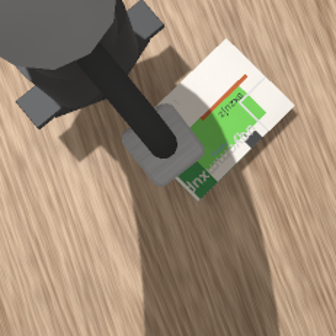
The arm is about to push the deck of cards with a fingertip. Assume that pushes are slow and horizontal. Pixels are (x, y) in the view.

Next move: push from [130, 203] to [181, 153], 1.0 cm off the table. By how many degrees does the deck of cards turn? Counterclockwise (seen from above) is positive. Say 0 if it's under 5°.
0
